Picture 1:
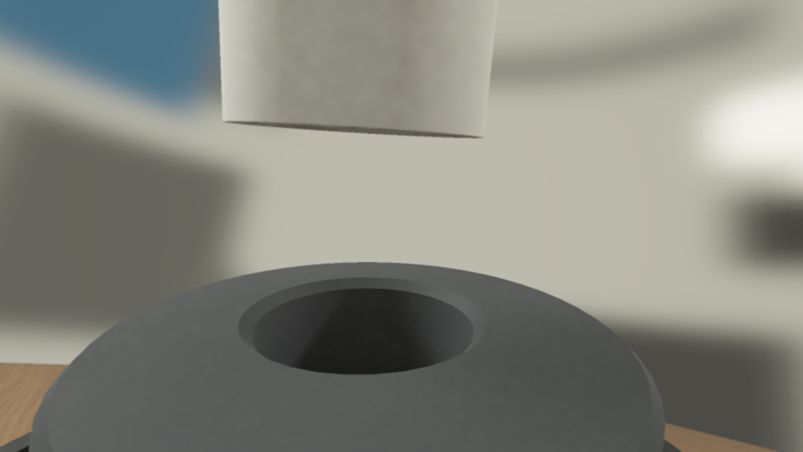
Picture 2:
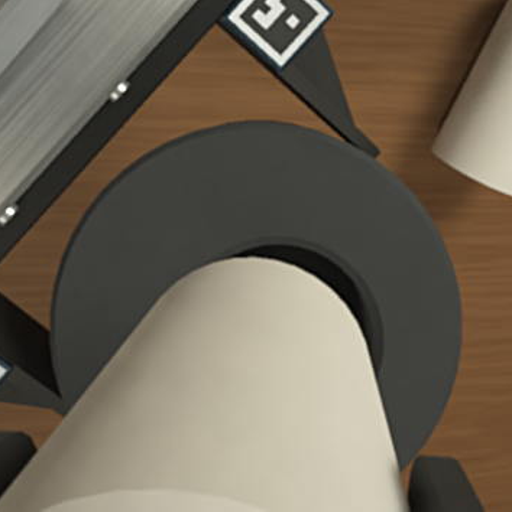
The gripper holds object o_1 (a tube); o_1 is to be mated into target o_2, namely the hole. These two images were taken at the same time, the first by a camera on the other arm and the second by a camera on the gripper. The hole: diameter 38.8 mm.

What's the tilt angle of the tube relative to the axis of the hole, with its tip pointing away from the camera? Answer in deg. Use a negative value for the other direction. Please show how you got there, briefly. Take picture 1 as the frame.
Tip at (358, 130)
10 mm back along its center line: (360, 60)
If it were straight, that would be at (358, 60)
The difference has a component of 0.8 px towards the camera
At about 1.7 px/mm, that's 0.8 / 1.7 = 0.5 mm
Its rear end leans asin(0.5 / 10) = 3° that way, so its tip points away from the camera
=> 3
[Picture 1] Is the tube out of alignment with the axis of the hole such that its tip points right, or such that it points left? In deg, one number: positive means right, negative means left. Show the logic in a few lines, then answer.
Tip at (358, 130)
10 mm back along its center line: (360, 60)
If it were straight, that would be at (358, 60)
The difference has a component of 2.1 px right
At about 6.9 px/mm, that's 2.1 / 6.9 = 0.3 mm
Its rear end leans asin(0.3 / 10) = 2° that way, so its tip points left
=> -2
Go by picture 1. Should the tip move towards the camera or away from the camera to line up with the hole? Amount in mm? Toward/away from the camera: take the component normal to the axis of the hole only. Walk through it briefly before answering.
Picture 1: tip at (358, 130), hole at (365, 311)
Picture 2: tip at (250, 376), hole at (277, 341)
Let g be the gap along the axis, d the offset away from picture 1's camera, and s the offset to the right in picture 1
s ≈ -1.5 mm
In picture 1 it looks 26.6 mm out along the axis: 0.93 g + 0.37 d = 26.6
In picture 2 it looks -4.5 mm across the axis (right is positive): 0.8 d - 0.61 s = -4.5
Solving: g = 31.3 mm, d = -6.8 mm
=> away, 6.8 mm
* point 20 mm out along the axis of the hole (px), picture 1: (366, 201)
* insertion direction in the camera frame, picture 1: [-0.02, 0.99, 0.16]
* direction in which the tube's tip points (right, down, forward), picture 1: [-0.06, 0.98, 0.21]
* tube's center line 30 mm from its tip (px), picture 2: (228, 480)
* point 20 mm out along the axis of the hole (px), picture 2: (279, 380)
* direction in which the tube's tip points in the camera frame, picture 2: [0.05, -0.01, 1.00]
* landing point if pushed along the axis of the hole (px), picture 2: (254, 316)
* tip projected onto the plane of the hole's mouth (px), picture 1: (357, 327)
